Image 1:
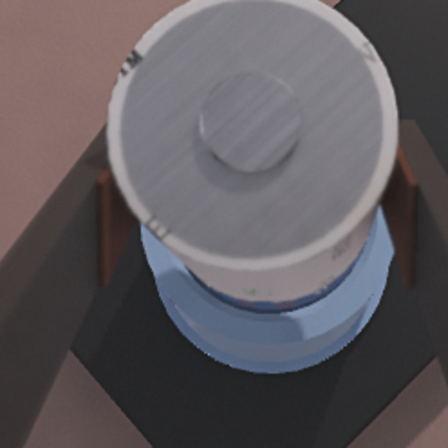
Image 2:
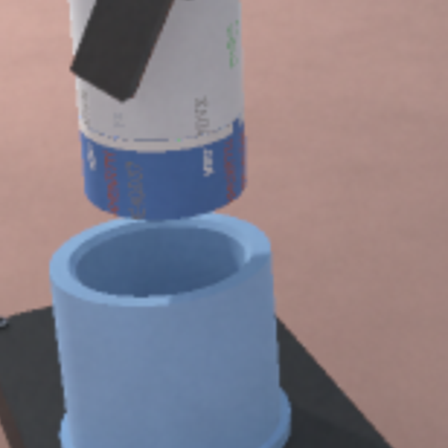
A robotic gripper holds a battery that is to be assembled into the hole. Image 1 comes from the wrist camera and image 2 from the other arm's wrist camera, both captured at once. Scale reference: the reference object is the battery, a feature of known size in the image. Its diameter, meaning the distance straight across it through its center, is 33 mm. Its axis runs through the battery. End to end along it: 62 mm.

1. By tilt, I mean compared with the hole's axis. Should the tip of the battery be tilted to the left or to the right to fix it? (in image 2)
The tip should be tilted to the right.

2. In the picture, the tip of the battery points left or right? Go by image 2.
left

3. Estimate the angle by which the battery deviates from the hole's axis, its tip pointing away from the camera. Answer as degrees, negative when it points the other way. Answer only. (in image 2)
3

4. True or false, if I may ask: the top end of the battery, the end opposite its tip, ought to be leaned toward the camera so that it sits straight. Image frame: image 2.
False

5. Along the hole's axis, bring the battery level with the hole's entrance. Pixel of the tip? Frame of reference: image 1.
(272, 225)

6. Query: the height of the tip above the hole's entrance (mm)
15.9 mm

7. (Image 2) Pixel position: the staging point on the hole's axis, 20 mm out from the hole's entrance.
(152, 167)

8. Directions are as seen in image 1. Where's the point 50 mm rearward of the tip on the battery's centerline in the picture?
(256, 143)

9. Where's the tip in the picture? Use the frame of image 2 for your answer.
(166, 185)

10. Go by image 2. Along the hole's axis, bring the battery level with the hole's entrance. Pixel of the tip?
(172, 255)

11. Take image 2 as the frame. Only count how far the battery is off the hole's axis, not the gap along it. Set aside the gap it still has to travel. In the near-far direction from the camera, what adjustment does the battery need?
Move it farther from the camera.

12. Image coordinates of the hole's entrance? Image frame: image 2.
(160, 254)

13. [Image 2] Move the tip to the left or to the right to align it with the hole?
Left

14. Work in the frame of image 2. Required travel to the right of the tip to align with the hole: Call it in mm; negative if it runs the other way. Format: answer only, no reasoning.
-2.5

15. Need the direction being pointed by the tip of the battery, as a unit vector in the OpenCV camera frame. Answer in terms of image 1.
[0.02, 0.27, 0.96]

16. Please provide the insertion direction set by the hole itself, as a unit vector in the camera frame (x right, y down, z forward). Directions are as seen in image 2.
[0.04, 0.94, 0.34]

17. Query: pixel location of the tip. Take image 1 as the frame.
(272, 207)

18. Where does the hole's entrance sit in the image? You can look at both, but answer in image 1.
(269, 211)

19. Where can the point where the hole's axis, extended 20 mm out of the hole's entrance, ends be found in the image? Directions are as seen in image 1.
(269, 186)

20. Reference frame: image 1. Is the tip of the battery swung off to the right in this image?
Yes.

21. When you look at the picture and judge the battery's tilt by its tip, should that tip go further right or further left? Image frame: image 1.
The tip should go further left.
